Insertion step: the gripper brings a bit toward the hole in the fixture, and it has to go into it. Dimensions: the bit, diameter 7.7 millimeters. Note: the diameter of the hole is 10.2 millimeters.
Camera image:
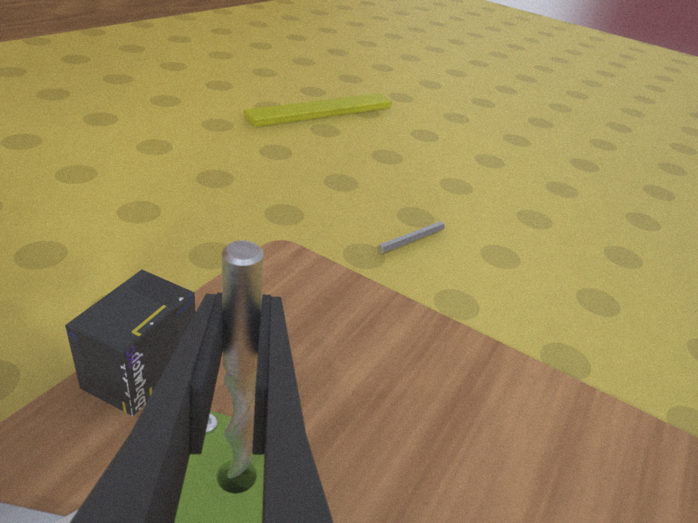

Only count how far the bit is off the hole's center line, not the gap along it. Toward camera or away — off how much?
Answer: 0.7 mm toward the camera.
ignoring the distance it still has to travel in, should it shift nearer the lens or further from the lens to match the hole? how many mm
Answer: further from the lens, 0.7 mm
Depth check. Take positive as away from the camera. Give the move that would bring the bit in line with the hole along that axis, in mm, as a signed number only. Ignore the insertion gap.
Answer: +0.7
